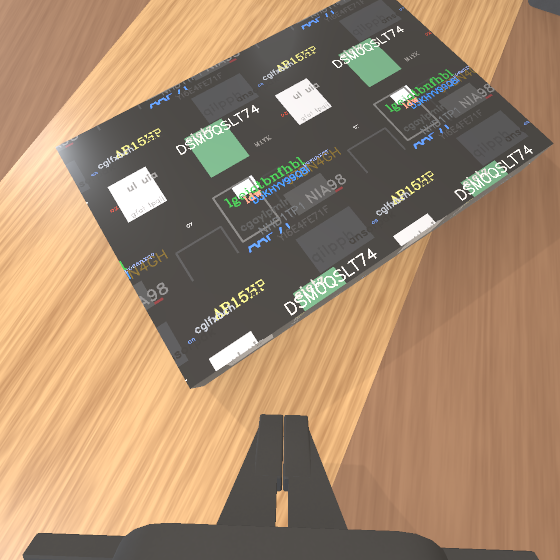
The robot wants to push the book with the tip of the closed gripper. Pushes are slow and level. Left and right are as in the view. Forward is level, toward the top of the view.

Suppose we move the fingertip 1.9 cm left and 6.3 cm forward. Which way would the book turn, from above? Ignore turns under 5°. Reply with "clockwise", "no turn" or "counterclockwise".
clockwise

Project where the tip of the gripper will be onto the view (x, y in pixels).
[243, 277]

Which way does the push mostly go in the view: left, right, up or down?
up

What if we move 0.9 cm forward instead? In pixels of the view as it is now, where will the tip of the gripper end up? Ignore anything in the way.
[283, 397]
